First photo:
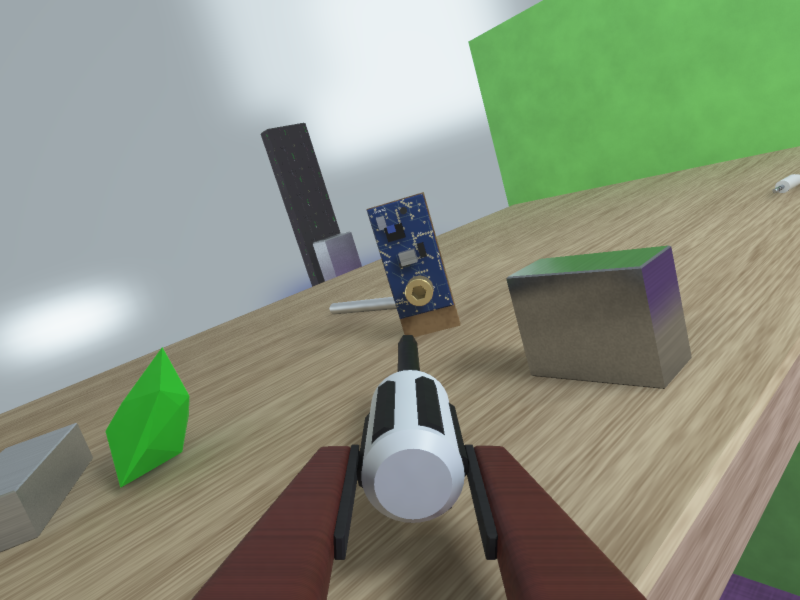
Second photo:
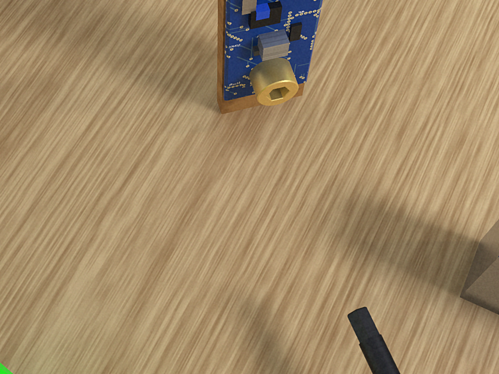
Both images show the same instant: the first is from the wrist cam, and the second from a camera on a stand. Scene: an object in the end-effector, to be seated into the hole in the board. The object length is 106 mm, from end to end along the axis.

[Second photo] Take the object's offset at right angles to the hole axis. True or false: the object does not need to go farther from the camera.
True

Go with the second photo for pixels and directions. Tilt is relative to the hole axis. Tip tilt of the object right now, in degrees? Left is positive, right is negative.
+6°

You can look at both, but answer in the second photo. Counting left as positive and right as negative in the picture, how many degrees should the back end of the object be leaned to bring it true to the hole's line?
6°
